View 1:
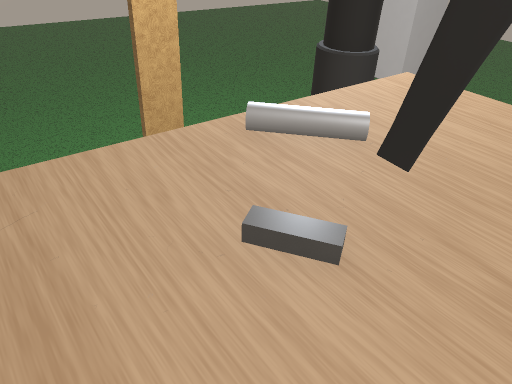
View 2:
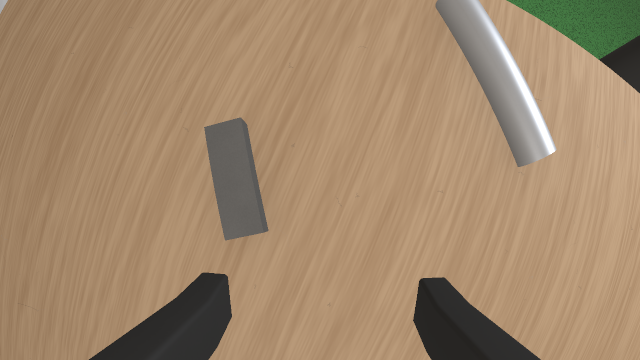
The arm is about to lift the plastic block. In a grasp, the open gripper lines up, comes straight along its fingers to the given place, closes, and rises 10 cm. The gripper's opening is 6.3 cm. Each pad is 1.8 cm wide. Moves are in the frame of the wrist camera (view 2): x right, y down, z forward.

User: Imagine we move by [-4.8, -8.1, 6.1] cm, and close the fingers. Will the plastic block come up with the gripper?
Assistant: No

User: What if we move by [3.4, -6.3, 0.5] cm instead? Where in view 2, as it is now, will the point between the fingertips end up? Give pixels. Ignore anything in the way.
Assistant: [421, 115]

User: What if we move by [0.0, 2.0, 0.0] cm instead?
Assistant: [322, 353]

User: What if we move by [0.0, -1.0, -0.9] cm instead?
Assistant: [323, 283]

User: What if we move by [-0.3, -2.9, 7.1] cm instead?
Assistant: [316, 202]
